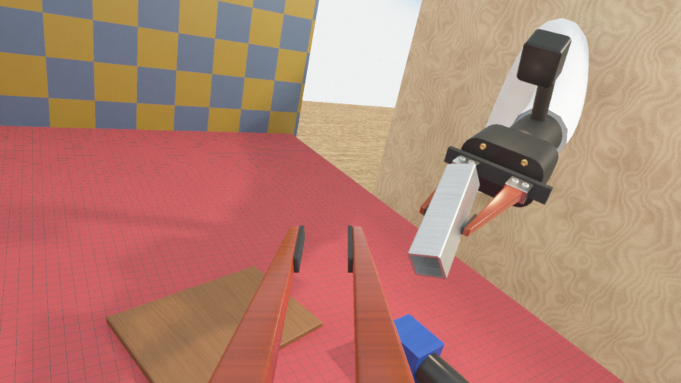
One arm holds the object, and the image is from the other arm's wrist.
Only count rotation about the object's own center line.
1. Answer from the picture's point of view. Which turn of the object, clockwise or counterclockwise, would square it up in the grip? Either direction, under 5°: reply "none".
clockwise
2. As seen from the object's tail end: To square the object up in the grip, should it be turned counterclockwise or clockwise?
counterclockwise
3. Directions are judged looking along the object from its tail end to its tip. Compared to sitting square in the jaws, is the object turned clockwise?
yes
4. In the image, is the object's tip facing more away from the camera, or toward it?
toward
